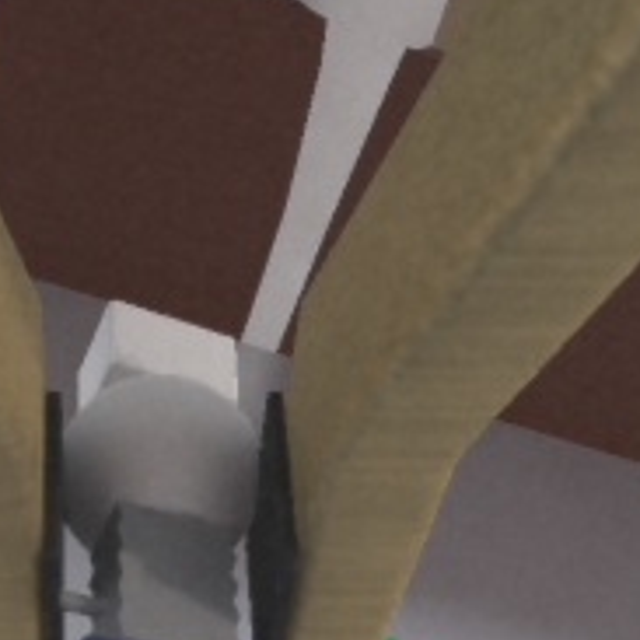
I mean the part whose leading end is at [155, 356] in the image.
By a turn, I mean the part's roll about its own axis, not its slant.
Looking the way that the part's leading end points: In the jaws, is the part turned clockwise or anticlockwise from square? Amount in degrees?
20 degrees clockwise

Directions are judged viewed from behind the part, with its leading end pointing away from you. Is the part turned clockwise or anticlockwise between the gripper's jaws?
clockwise

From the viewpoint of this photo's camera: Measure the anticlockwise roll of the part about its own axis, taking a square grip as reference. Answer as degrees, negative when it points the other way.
-20

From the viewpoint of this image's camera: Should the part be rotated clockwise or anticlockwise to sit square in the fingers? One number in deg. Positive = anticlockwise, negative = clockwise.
20
